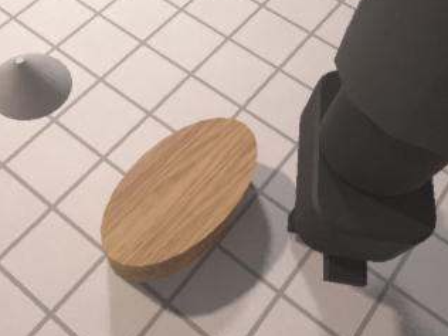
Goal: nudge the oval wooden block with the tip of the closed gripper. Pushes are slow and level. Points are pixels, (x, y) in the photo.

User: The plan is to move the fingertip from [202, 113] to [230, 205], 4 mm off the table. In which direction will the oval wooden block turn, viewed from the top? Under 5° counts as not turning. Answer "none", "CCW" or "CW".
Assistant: CW
